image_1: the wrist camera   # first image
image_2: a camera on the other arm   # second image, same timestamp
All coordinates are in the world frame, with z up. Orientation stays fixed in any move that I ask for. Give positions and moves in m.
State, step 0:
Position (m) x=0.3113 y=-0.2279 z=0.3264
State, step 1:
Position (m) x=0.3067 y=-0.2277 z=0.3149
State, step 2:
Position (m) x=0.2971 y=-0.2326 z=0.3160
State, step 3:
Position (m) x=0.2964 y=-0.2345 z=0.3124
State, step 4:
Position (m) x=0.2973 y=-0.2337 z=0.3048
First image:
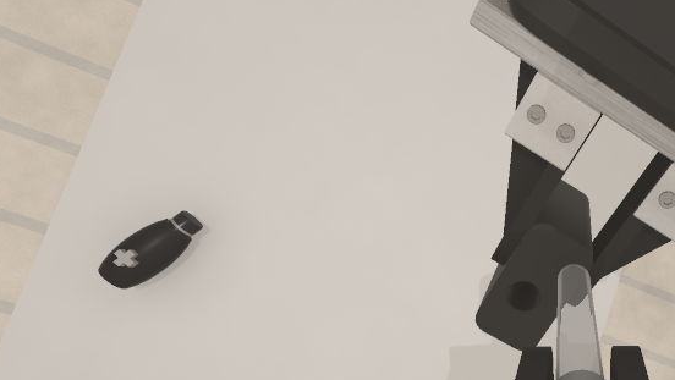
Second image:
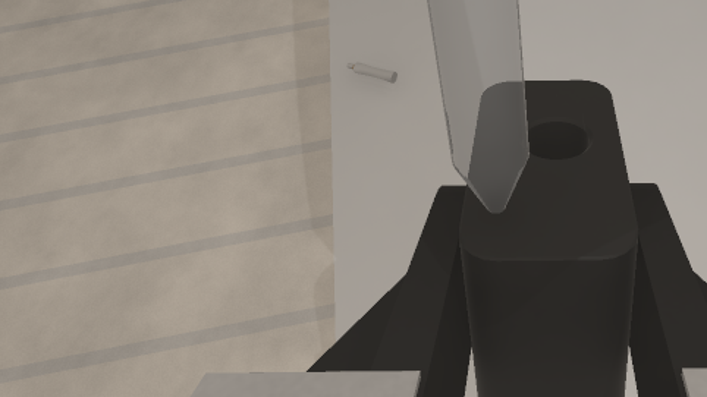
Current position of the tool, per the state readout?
x=0.2973 y=-0.2337 z=0.3048
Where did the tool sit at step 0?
x=0.3113 y=-0.2279 z=0.3264
